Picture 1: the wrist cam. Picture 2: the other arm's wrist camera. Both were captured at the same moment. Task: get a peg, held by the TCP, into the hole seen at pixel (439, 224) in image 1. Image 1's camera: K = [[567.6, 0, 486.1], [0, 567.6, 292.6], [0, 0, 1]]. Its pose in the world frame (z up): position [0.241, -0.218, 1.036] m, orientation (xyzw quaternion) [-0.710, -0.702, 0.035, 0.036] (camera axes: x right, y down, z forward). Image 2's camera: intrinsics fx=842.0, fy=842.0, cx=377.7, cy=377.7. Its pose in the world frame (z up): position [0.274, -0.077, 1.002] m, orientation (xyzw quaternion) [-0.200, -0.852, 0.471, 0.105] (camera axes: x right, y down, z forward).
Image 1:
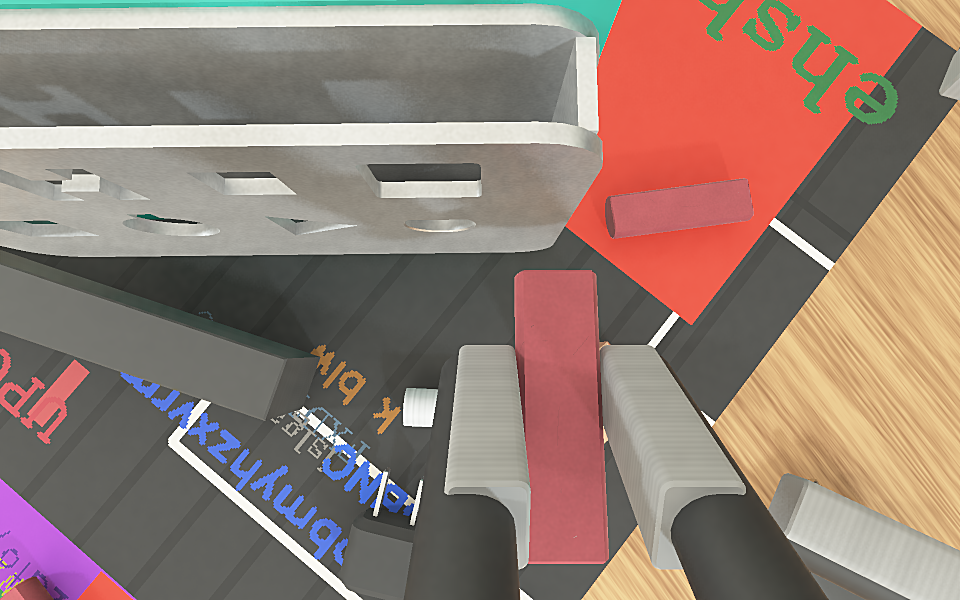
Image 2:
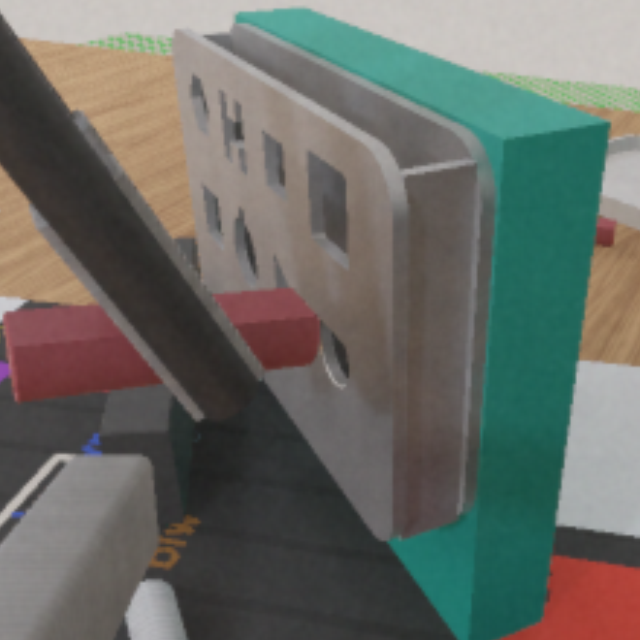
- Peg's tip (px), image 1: (554, 275)
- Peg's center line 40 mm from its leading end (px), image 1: (561, 497)
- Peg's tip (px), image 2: (304, 323)
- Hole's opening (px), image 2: (333, 351)
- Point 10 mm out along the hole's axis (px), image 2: (291, 362)
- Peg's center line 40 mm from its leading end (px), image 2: (74, 347)
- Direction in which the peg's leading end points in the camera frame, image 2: [0.90, -0.13, 0.43]
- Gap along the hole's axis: 15.2 mm
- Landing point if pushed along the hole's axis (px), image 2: (379, 305)
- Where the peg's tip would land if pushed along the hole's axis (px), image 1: (553, 197)
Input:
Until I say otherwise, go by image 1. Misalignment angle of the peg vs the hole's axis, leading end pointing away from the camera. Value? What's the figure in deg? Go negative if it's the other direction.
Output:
7
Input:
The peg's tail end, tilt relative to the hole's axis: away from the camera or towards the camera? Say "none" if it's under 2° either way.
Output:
Towards
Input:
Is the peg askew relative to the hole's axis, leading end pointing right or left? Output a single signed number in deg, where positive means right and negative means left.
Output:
1
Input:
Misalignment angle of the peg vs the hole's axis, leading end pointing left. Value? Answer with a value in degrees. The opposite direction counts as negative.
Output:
-1
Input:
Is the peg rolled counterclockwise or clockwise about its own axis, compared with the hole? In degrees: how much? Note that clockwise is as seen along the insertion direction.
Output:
0°
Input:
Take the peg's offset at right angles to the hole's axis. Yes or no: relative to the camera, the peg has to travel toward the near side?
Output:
No
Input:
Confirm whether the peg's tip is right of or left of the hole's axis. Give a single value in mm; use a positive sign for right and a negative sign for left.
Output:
24.0
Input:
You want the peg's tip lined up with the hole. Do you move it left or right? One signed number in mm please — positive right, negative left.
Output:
-24.0
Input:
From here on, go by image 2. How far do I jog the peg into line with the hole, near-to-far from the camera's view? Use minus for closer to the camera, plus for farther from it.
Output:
+32.0 mm
